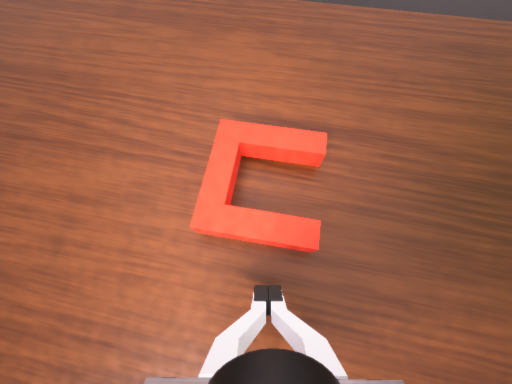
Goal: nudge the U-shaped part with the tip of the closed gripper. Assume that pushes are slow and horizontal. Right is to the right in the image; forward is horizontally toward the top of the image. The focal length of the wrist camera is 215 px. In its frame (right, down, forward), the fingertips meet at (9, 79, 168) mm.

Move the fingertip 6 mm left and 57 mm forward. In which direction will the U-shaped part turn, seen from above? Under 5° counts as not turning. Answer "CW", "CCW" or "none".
none
